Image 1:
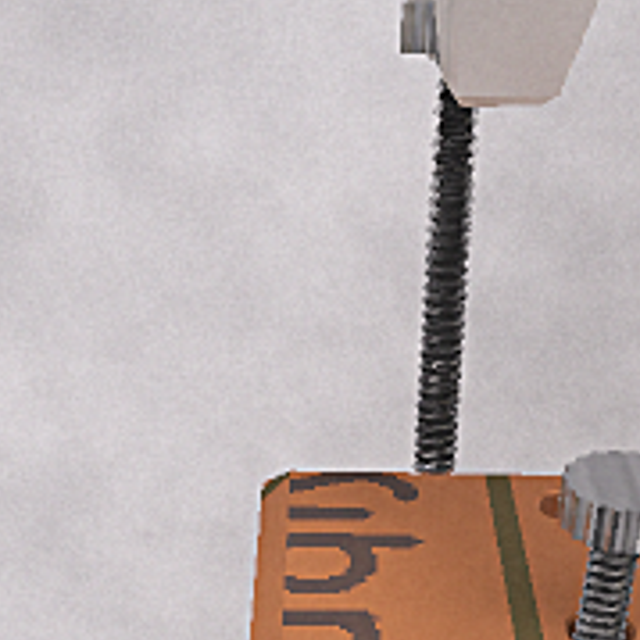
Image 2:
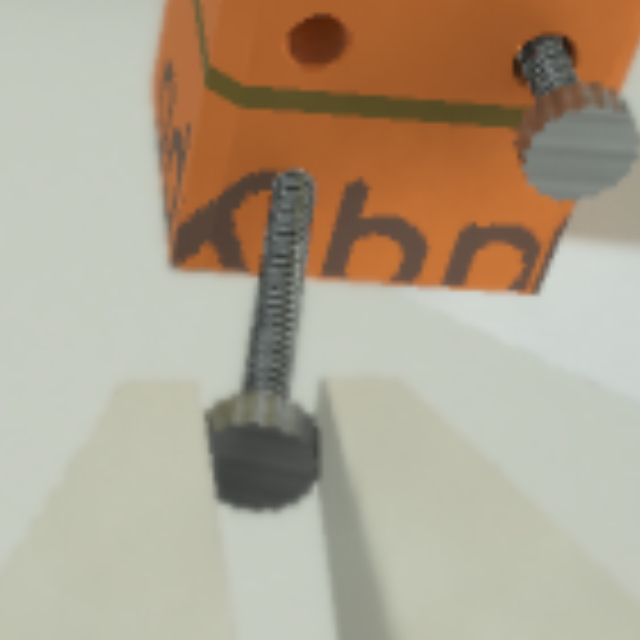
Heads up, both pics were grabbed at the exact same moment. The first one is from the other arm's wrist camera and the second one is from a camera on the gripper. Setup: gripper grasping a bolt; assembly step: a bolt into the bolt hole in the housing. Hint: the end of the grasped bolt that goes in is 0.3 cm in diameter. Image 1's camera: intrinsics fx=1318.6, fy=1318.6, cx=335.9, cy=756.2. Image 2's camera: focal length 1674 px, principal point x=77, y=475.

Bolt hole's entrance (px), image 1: x=566, y=504
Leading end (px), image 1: x=434, y=469
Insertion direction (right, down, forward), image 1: [-0.02, 0.76, 0.65]
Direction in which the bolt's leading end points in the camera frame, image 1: [-0.03, 0.88, 0.48]
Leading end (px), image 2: x=294, y=185
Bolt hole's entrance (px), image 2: x=318, y=43
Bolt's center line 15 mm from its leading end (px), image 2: x=275, y=326
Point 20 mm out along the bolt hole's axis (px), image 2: x=362, y=239
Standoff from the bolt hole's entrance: 3 mm
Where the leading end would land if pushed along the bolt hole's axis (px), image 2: x=290, y=162
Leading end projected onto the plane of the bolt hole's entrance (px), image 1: x=431, y=503
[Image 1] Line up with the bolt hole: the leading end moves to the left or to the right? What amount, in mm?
9 mm right
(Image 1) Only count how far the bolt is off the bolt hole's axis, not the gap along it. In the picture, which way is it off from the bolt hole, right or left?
left
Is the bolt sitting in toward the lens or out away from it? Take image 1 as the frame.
in
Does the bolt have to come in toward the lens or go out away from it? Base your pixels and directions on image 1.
out
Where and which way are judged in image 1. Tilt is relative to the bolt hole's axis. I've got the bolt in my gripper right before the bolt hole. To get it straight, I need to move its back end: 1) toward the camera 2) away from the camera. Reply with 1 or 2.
1
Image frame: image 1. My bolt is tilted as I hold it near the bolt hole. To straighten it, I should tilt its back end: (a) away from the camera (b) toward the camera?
b
